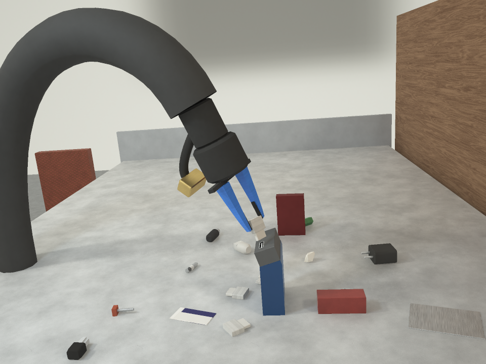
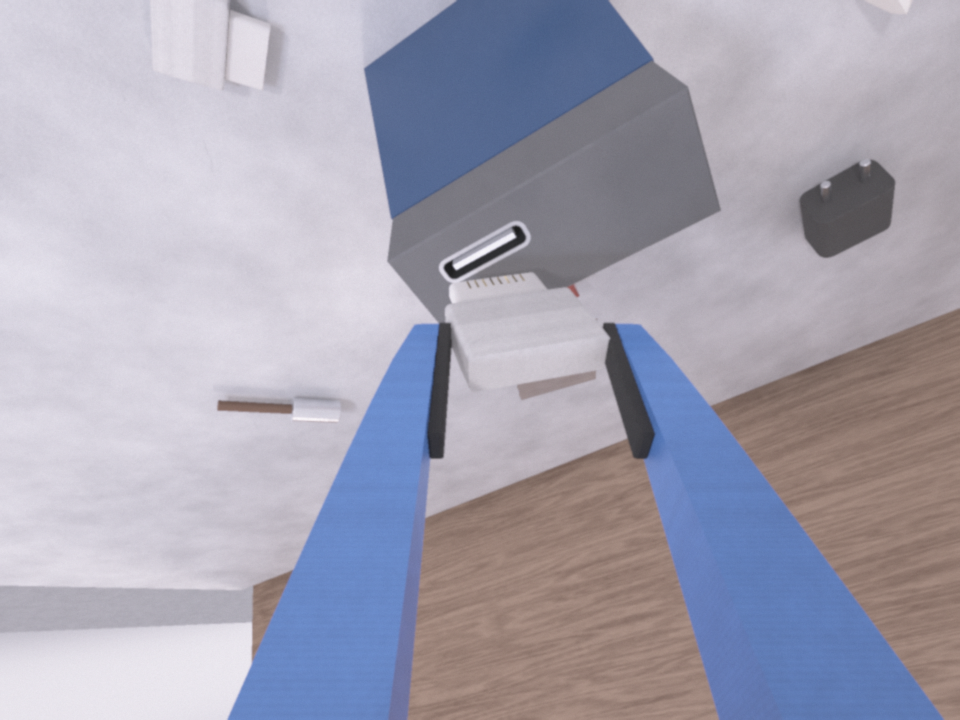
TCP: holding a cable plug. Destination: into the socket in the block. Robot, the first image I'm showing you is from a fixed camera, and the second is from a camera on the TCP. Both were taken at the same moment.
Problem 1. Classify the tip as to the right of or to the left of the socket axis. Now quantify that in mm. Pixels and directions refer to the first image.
right, 4 mm
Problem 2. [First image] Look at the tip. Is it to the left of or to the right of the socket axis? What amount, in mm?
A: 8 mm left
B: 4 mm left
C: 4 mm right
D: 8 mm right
C
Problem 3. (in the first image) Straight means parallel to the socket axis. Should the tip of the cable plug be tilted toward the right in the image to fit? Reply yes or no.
yes
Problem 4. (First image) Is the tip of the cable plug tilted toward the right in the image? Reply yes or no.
no
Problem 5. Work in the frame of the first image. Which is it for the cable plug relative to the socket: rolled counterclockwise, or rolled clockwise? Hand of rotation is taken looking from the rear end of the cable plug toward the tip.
clockwise
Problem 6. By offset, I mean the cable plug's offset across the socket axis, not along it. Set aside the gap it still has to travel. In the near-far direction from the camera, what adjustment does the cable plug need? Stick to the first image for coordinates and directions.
Move it farther from the camera.
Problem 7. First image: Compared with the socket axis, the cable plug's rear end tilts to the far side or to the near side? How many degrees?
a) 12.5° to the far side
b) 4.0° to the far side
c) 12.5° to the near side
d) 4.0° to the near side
a
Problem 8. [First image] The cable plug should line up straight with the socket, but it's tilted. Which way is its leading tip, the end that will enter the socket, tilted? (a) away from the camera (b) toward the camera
b
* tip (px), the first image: (261, 238)
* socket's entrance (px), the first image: (261, 244)
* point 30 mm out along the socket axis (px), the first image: (254, 226)
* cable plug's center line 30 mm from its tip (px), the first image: (254, 219)
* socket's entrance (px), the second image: (484, 253)
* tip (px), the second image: (493, 286)
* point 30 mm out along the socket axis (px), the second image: (495, 330)
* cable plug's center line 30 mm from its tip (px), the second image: (537, 358)
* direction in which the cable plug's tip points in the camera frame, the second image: [-0.25, -0.56, 0.79]
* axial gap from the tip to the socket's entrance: 9 mm
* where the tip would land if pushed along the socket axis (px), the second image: (489, 265)
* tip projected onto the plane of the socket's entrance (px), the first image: (263, 244)
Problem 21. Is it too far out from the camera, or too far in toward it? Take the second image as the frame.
Too far out from the camera, 4 mm.
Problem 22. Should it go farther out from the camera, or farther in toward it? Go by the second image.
Farther in toward the camera, 4 mm.
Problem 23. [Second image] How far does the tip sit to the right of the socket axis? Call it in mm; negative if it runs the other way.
1
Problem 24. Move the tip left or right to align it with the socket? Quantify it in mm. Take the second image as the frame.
left, 1 mm
